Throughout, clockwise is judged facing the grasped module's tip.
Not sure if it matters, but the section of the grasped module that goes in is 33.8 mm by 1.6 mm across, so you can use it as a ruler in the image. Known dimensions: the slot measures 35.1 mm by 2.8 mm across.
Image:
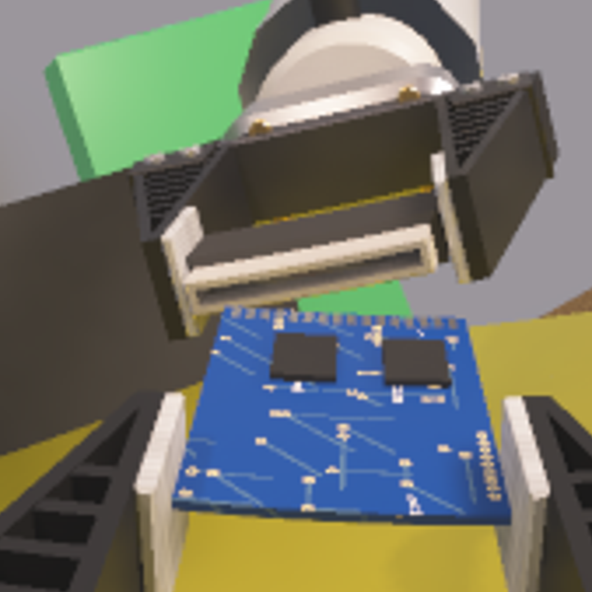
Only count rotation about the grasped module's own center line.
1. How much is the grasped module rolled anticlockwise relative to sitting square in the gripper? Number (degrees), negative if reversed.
+3
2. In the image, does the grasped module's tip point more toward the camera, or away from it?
Away
